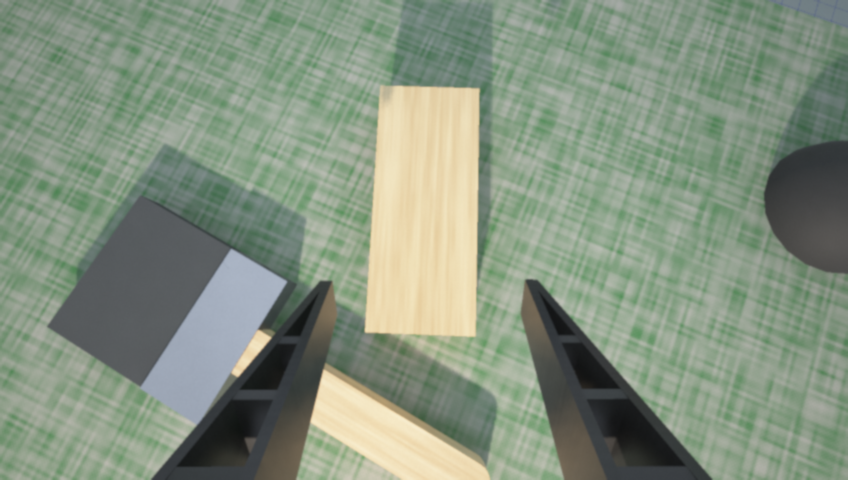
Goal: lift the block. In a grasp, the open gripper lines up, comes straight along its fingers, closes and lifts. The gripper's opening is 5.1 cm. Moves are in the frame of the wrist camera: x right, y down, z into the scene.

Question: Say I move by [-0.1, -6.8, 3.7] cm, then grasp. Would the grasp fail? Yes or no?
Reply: Yes

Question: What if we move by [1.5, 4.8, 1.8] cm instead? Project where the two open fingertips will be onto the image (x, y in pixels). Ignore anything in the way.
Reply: [394, 440] and [556, 440]

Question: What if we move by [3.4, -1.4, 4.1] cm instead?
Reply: [451, 243] and [590, 242]

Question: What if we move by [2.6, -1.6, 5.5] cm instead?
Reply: [427, 240] and [554, 239]

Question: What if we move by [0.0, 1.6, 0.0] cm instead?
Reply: [335, 356] and [522, 355]

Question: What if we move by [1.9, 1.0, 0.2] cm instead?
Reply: [403, 333] and [587, 333]

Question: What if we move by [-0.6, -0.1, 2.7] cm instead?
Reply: [334, 285] and [486, 284]

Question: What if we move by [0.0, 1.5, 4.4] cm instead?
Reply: [359, 320] and [495, 320]
